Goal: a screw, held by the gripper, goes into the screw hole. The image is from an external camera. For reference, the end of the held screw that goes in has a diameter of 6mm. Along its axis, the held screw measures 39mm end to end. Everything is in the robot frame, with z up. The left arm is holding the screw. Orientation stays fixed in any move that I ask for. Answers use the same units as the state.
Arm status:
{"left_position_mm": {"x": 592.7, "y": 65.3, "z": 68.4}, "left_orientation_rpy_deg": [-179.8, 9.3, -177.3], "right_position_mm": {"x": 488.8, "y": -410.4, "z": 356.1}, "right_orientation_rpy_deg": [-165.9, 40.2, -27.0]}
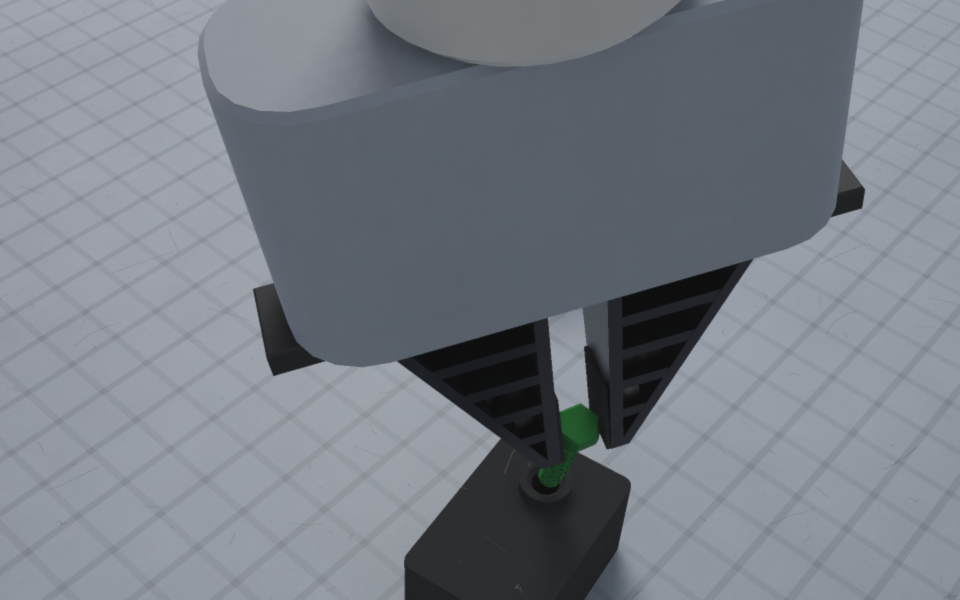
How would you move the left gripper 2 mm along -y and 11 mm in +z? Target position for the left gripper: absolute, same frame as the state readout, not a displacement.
{"x": 592.7, "y": 63.3, "z": 79.4}

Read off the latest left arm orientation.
[-179.8, 9.3, -177.3]

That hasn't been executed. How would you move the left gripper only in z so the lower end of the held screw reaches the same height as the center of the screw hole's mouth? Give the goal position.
{"x": 592.7, "y": 65.3, "z": 63.2}
